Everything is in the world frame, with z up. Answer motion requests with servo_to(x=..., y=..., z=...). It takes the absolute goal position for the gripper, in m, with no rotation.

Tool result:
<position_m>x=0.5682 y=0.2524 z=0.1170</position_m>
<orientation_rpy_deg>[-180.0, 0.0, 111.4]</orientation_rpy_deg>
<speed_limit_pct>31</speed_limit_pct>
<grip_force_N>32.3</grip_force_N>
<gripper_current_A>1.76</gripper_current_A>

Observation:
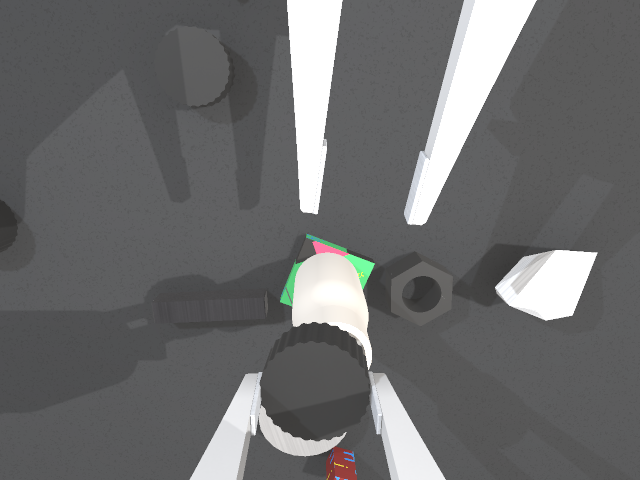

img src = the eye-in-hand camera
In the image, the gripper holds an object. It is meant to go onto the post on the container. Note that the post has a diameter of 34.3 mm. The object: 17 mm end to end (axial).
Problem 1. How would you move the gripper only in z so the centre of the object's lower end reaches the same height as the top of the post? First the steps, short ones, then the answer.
Now at x=0.5682 y=0.2524 z=0.1170
Move by x=0.0000 y=0.0000 z=-0.0177
x: 0.5682 + 0.0000 = 0.5682
y: 0.2524 + 0.0000 = 0.2524
z: 0.1170 - 0.0177 = 0.0993
Final answer: servo_to(x=0.5682, y=0.2524, z=0.0993)

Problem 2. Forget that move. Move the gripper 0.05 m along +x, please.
servo_to(x=0.6182, y=0.2524, z=0.1170)
